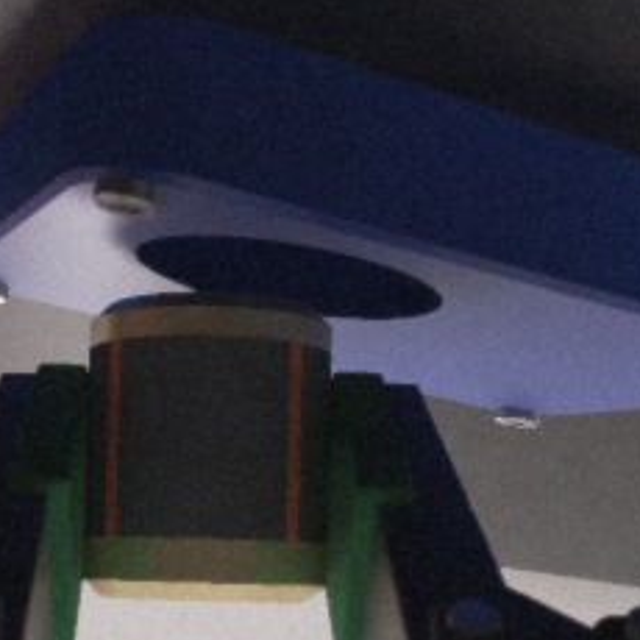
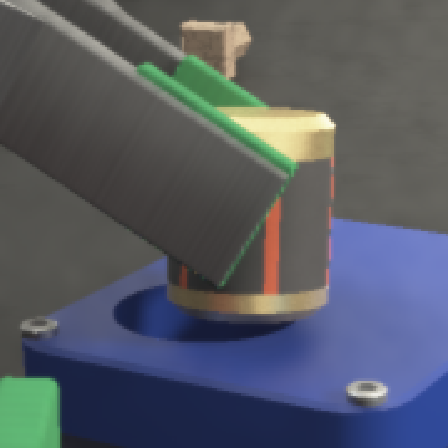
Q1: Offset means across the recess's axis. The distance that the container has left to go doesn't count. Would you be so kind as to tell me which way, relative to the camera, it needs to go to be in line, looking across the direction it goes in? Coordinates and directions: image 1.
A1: Toward the camera
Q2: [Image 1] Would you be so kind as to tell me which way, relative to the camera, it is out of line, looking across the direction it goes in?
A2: Away from the camera
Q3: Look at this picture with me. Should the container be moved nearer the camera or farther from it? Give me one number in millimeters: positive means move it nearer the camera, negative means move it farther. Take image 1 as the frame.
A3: +8.8 mm
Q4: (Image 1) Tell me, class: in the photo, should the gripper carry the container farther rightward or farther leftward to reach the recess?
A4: It should carry it farther rightward.
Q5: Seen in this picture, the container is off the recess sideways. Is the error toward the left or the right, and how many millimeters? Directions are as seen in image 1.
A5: Toward the left, 8.0 mm
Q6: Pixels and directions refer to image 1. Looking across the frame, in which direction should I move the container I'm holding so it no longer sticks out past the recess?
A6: To the right.
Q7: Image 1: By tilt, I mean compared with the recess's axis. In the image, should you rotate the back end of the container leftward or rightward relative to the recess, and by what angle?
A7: Leftward, 8.5°
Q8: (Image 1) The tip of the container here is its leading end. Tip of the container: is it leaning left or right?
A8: Left.
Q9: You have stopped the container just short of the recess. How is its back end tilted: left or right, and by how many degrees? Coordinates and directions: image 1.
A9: Right, 8.5°
